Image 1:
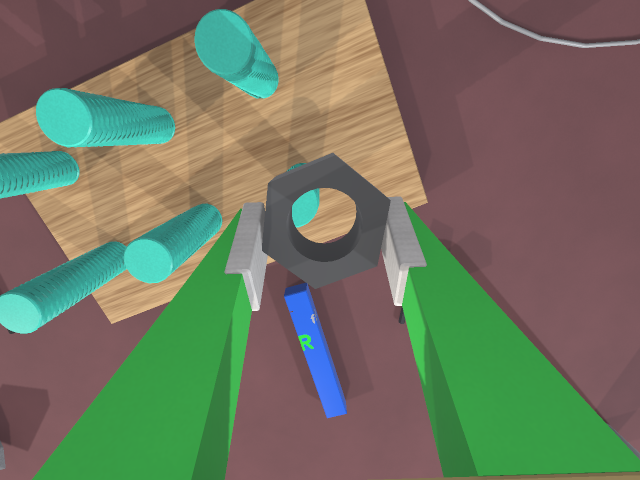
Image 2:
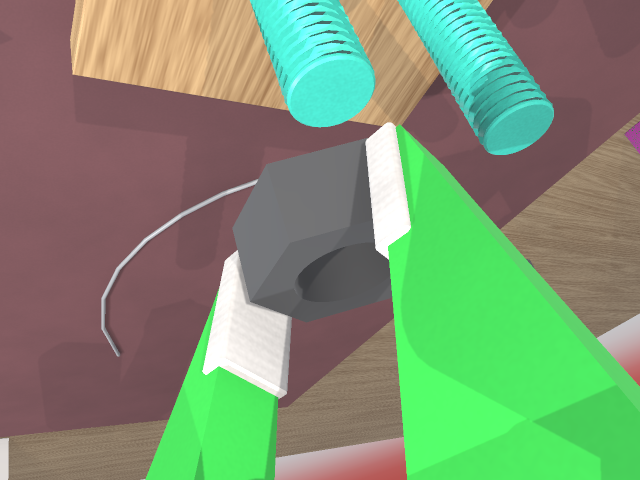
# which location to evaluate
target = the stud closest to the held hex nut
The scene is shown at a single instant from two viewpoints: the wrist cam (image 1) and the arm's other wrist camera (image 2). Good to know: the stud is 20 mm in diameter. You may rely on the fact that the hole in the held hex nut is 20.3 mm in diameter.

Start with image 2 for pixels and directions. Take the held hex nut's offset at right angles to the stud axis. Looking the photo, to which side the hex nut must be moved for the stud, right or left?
Right
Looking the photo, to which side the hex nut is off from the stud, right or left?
Left
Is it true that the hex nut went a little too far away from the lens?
Yes
